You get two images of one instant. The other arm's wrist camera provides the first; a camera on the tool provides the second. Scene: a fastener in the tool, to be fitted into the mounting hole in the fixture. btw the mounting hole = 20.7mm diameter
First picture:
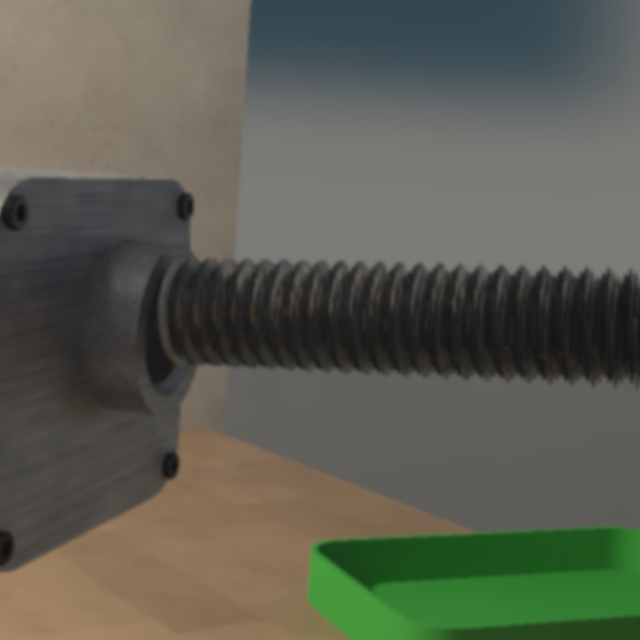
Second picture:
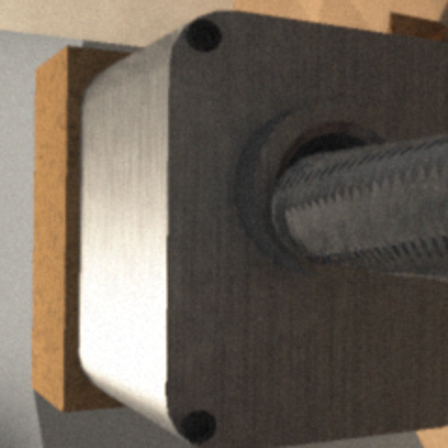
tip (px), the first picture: x=178, y=310
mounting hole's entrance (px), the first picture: x=172, y=330
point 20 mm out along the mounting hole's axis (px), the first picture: x=274, y=341
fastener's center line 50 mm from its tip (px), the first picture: x=449, y=321
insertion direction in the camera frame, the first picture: [-0.94, -0.10, 0.33]
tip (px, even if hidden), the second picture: x=326, y=209
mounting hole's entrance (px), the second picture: x=343, y=189
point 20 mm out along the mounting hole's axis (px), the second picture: x=391, y=185
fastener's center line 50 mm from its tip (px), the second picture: x=445, y=208
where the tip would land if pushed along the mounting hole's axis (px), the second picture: x=320, y=209
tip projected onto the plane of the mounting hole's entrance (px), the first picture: x=165, y=309

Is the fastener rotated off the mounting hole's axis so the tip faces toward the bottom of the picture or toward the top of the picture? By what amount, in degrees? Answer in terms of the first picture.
down, 4°

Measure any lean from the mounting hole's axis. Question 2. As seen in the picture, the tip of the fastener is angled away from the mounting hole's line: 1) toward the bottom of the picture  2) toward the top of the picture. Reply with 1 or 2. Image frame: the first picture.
1

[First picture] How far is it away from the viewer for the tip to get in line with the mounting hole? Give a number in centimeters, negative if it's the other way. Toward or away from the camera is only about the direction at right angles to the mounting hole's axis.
0.44

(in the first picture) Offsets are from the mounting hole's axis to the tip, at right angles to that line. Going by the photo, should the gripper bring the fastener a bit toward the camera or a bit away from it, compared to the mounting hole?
A bit away from the camera, 4.4 mm.

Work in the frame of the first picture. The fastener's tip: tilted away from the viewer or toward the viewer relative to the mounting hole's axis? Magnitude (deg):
away, 1°
